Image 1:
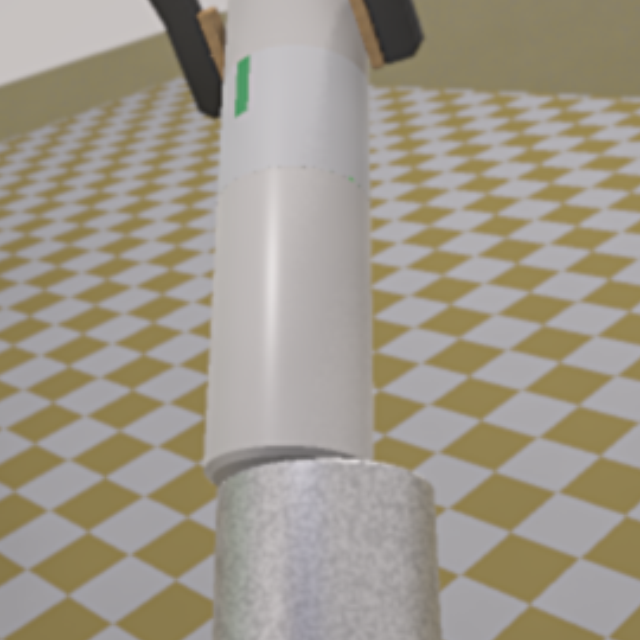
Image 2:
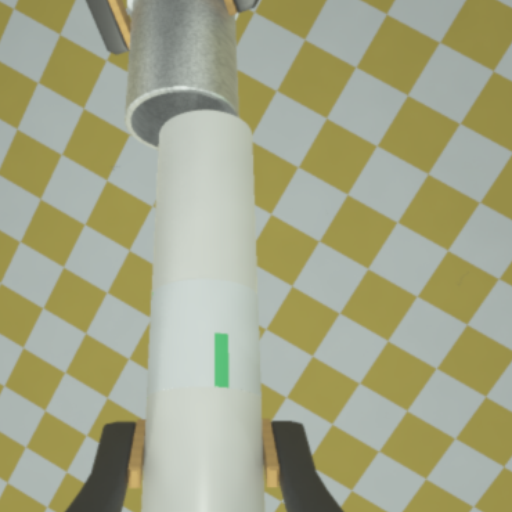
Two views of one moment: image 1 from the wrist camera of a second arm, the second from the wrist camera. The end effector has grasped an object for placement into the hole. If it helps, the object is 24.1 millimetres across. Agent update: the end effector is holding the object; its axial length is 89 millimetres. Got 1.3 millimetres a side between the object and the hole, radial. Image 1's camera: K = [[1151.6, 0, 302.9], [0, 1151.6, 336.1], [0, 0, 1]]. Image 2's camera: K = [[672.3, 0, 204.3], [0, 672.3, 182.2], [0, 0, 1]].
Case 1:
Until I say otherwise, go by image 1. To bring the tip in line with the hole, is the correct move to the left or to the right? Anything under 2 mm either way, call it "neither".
Right
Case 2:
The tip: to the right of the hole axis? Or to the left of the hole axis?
Left
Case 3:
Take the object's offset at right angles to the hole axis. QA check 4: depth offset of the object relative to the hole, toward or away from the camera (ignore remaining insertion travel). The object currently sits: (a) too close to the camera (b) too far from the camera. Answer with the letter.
b
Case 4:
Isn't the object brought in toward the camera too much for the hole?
No
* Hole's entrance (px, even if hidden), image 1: (325, 492)
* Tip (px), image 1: (288, 480)
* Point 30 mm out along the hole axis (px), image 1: (323, 298)
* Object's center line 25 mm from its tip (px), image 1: (291, 321)
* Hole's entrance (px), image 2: (182, 123)
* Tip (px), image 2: (205, 134)
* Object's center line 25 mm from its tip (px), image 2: (205, 220)
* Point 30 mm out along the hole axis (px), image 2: (180, 226)
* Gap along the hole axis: 2.9 mm
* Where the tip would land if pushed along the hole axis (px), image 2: (205, 125)
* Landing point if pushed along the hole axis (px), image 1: (288, 500)
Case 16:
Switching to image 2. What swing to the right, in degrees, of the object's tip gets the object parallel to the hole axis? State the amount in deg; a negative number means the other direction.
-1
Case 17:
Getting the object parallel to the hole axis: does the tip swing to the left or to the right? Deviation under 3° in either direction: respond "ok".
ok
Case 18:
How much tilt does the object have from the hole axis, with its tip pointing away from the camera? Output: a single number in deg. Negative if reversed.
0
